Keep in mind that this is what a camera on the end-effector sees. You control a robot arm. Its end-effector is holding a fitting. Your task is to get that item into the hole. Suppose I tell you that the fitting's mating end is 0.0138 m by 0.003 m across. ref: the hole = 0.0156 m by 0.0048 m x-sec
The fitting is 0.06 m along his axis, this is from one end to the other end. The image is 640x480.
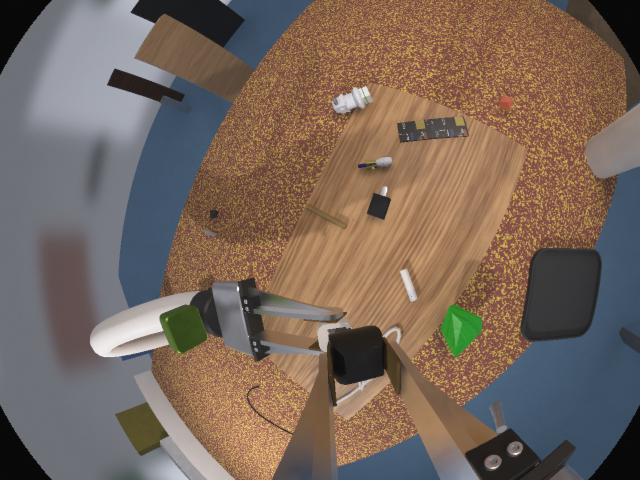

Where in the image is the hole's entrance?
[337, 330]
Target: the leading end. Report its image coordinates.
[343, 330]
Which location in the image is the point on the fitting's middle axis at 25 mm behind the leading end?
[350, 343]
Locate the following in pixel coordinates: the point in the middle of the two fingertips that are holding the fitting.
[357, 356]
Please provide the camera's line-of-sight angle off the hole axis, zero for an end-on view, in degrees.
23
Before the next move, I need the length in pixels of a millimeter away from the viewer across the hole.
1.1
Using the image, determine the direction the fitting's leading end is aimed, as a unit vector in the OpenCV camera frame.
[-0.12, 0.02, 0.99]
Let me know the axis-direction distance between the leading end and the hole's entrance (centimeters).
0.15
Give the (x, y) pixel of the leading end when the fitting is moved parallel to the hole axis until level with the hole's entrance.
[342, 330]
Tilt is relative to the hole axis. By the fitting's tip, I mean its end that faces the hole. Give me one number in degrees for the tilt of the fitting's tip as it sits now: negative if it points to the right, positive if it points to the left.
+7°
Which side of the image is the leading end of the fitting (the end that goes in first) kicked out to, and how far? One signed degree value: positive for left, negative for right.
7°
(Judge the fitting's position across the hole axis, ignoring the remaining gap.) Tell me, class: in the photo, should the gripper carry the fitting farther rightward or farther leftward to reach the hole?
It should carry it farther leftward.
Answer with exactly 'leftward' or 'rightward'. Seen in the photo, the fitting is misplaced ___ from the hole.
rightward
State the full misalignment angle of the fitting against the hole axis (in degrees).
7
